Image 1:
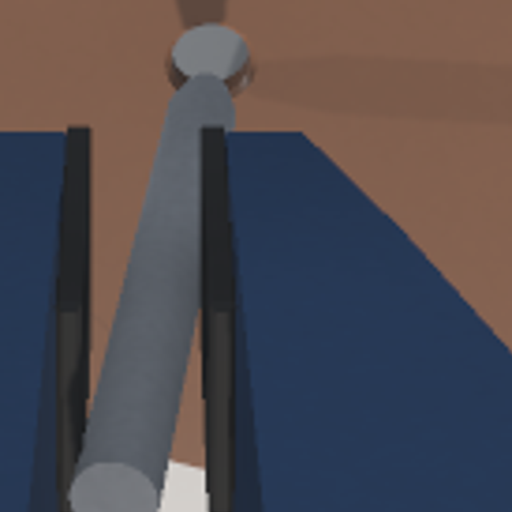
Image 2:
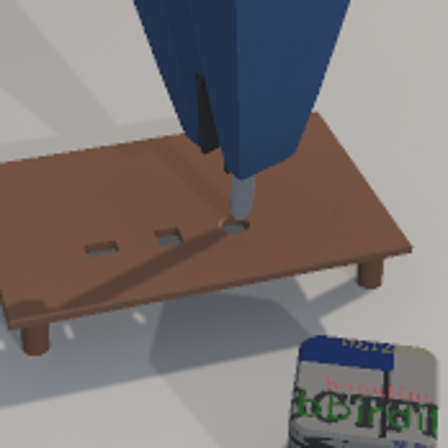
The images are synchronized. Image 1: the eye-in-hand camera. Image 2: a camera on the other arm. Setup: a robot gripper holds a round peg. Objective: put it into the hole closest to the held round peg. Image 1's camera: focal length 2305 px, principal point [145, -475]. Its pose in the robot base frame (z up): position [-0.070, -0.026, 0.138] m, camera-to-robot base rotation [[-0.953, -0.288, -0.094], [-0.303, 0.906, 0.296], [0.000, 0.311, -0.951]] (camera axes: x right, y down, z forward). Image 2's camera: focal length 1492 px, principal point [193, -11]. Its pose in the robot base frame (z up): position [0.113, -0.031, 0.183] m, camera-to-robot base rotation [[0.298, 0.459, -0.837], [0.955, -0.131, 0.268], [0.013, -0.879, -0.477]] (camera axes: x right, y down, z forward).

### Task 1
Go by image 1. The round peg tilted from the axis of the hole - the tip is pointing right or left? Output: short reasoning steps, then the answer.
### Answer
Tip at [206, 93]
30 mm back along its center line: [137, 399]
If it were straight, that would be at [221, 425]
The difference has a component of 82.6 px left
At about 20.26 px/mm, that's 82.6 / 20.26 = 4.1 mm
Its tail end leans asin(4.1 / 30) = 8° that way, so its tip points right
=> right
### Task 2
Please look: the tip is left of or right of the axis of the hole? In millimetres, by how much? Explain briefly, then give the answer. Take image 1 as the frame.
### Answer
Tip at [206, 93], hole at [210, 63]
Gap along the axis ≈ 1.9 mm
Pushed straight in, it lands at [205, 76]
Its miss has a component of 5.7 px left
Scale that way ≈ 16.0 px/mm
Offset = 5.7 / 16.0 = 0.4 mm
=> 0.4 mm left
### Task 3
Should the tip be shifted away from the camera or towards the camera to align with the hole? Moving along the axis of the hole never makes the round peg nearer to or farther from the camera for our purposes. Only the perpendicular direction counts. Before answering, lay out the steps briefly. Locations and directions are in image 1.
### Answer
Image 1: tip at [206, 93], hole at [210, 63]
Image 2: tip at [239, 215], hole at [234, 224]
Let g be the gap along the axis, d the offset away from image 1's camera, and s the offset to the right in image 1
s ≈ -0.4 mm
In image 1 it looks 1.8 mm out along the axis: 0.52 g + 0.86 d = 1.8
In image 2 it looks 1.7 mm out along the axis: 0.79 g + 0.39 d + 0.46 s = 1.7
Solving: g = 1.9 mm, d = 0.9 mm
=> towards
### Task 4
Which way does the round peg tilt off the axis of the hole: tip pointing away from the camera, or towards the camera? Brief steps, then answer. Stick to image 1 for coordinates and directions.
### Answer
Tip at [206, 93]
30 mm back along its center line: [137, 399]
If it were straight, that would be at [221, 425]
The difference has a component of 25.5 px towards the camera
At about 16.98 px/mm, that's 25.5 / 16.98 = 1.5 mm
Its tail end leans asin(1.5 / 30) = 3° that way, so its tip points away from the camera
=> away
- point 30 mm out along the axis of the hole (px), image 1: [226, 383]
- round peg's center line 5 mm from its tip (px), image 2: [241, 196]
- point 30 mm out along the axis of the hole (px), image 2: [238, 89]
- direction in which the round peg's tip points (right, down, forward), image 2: [-0.06, 0.80, 0.59]
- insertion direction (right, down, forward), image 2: [-0.01, 0.88, 0.48]
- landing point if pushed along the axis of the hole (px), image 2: [239, 223]
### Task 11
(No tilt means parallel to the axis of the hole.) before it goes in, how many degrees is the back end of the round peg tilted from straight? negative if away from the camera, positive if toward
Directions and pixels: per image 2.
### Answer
+8°
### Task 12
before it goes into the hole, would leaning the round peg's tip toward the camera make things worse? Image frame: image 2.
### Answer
no
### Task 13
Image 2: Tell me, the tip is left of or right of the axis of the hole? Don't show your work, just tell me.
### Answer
right
